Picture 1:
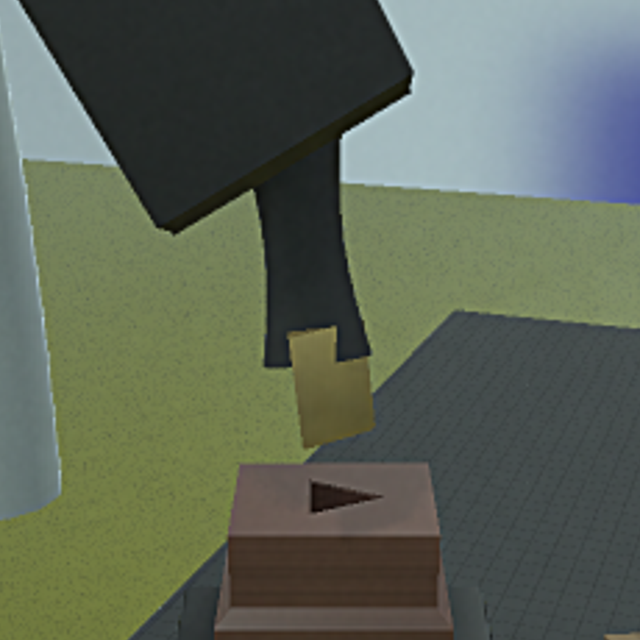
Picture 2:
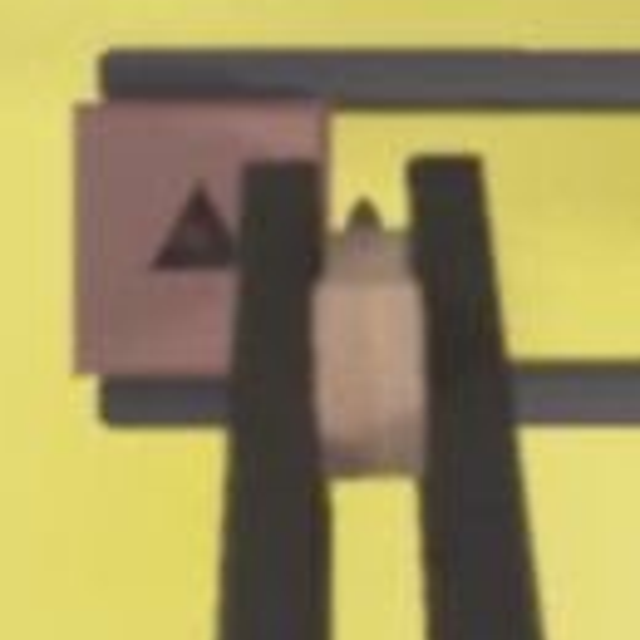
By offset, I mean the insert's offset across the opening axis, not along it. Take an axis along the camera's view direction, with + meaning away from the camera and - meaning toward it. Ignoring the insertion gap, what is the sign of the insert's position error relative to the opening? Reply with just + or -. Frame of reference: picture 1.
-
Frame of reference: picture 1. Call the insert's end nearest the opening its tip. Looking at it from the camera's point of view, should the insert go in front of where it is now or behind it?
behind
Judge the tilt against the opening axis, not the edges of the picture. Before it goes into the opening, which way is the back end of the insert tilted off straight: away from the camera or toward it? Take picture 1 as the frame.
The back end is tilted 3° away from the camera.
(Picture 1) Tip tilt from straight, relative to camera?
3° toward the camera.
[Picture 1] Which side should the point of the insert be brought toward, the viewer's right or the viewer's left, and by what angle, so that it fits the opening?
The viewer's left, 6°
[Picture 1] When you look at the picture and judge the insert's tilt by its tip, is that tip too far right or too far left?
The tip is too far right.
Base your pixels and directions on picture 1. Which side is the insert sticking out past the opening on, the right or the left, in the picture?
left
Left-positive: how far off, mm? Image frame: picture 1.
0.7 mm
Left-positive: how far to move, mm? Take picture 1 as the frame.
-0.7 mm
